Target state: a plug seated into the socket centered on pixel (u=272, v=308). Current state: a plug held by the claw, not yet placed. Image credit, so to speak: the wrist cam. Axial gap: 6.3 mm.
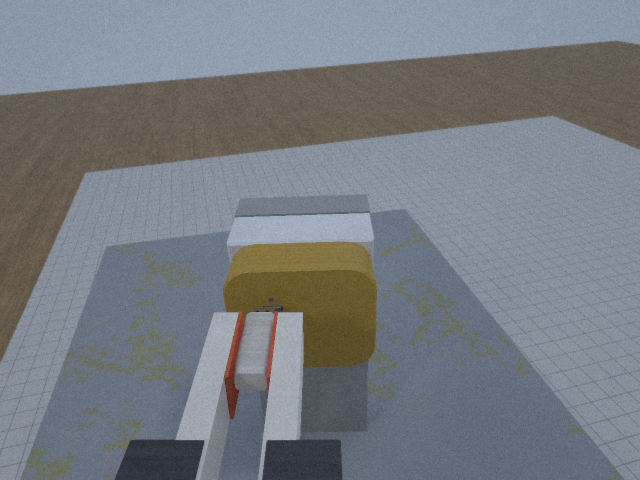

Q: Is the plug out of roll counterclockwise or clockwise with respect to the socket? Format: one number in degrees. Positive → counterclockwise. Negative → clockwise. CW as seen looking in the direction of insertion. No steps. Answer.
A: -2
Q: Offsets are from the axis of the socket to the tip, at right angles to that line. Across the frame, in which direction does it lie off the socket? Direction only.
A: left
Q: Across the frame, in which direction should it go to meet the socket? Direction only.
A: right
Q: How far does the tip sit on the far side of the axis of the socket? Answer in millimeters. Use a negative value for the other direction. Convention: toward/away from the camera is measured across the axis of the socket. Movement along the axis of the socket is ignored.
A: -4.2
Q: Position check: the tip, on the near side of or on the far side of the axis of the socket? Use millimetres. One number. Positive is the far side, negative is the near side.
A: -4.2
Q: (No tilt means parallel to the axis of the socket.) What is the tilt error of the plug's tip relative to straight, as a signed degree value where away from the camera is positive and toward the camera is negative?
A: +4°
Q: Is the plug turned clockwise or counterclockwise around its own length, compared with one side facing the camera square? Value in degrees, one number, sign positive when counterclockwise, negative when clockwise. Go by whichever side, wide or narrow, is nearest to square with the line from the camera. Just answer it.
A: 11
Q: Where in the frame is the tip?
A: (263, 309)
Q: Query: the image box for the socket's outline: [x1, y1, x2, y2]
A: [260, 305, 283, 312]
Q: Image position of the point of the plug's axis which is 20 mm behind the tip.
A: (257, 342)
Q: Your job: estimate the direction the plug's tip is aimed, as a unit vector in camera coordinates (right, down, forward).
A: [-0.01, -0.43, 0.90]
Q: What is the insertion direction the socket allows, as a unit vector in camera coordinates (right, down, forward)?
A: [0.01, -0.50, 0.87]
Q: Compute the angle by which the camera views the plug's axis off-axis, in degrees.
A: 34
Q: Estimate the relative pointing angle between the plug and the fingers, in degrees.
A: 4
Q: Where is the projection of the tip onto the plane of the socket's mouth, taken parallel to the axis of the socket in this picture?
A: (265, 299)
